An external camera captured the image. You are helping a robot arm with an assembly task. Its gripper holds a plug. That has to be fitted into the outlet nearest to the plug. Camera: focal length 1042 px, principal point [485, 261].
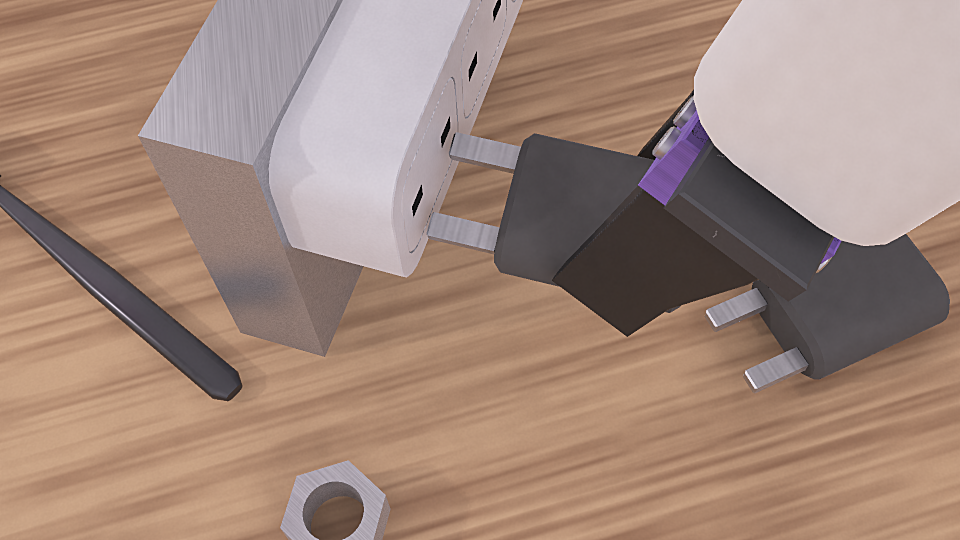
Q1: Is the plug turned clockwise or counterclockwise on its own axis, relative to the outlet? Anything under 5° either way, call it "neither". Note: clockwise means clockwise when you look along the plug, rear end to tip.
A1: Counterclockwise

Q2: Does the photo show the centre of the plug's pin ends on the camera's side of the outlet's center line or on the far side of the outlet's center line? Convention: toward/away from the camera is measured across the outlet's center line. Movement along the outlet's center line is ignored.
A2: Far side

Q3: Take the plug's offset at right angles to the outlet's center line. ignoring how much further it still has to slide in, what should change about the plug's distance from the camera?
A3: make it closer

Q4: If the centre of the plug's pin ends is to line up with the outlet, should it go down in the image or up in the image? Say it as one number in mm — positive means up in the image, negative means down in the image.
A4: 4.2

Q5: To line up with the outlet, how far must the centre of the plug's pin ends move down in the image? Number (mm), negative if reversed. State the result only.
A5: -4.2

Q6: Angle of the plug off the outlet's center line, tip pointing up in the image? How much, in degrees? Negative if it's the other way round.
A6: -1

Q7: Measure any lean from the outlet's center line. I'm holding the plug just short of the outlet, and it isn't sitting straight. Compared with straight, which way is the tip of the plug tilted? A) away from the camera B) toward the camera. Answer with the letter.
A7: B

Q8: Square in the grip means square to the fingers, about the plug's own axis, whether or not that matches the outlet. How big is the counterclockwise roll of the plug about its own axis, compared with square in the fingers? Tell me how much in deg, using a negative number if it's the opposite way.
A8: 21

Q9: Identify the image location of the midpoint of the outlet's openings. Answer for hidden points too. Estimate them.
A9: [431, 165]

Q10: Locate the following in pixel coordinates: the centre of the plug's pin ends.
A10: [440, 185]

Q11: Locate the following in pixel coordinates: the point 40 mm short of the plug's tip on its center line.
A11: [592, 220]

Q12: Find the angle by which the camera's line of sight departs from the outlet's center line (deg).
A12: 76°

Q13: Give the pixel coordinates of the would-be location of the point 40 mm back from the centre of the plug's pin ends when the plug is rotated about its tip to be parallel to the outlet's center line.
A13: [591, 222]

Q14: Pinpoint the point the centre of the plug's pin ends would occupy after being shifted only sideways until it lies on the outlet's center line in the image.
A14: [440, 167]

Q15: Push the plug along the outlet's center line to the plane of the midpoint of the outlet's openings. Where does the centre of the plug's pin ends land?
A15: [432, 182]
